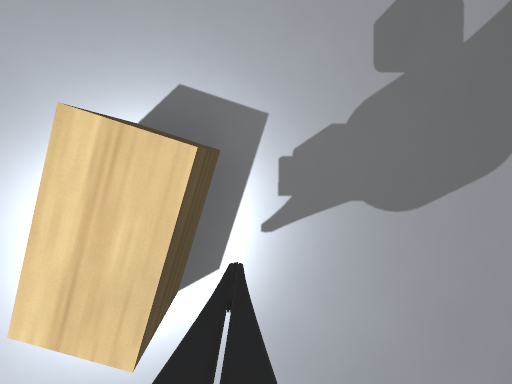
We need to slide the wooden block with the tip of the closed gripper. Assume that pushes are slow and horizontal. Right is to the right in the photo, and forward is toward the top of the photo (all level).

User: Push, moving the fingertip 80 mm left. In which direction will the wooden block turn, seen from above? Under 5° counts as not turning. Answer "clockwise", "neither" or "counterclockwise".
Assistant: clockwise

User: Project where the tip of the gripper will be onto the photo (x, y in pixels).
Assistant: (88, 266)

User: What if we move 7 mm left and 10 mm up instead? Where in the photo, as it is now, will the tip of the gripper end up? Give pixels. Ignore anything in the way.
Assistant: (220, 274)
